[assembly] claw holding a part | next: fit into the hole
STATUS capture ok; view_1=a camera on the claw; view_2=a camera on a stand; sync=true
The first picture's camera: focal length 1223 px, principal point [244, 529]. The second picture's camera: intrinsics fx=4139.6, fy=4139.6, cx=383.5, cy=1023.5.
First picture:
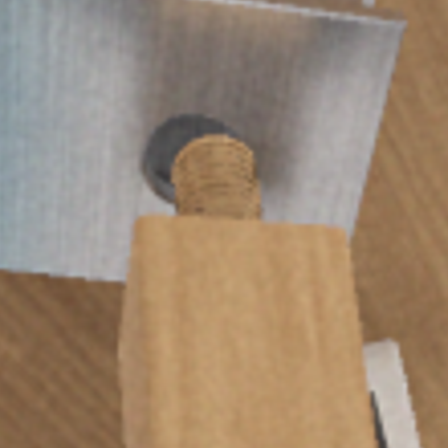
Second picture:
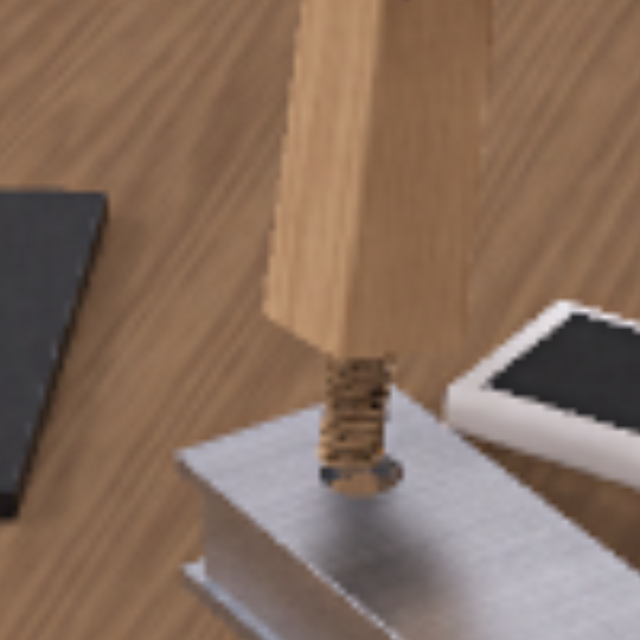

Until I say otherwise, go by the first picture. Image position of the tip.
[214, 166]
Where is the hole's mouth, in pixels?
[192, 162]
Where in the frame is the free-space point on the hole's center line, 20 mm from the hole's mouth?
[194, 257]
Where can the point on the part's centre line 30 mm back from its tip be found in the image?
[234, 363]
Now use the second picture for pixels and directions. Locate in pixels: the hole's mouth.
[361, 473]
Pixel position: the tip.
[349, 460]
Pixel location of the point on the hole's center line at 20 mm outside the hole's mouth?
[358, 355]
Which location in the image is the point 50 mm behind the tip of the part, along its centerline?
[384, 132]
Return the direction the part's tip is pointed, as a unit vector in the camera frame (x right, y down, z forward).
[-0.11, 0.88, 0.47]
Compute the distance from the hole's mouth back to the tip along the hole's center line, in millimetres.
1.3 mm
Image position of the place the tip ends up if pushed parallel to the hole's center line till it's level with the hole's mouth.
[349, 467]
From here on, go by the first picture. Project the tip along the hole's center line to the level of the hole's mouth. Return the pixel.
[213, 160]
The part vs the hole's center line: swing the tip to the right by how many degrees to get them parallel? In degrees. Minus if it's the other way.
3
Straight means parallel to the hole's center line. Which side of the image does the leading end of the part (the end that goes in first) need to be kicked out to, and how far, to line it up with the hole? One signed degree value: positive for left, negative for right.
-3°
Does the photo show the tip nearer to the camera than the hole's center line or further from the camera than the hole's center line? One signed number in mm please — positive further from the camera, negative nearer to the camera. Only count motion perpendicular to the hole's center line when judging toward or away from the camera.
-0.2
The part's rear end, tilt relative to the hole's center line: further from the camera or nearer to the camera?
further
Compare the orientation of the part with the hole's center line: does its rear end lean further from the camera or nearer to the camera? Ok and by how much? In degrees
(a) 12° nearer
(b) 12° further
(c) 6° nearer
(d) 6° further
b
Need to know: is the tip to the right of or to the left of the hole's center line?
right
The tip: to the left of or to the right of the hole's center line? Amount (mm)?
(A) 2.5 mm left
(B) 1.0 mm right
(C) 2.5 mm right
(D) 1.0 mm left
C
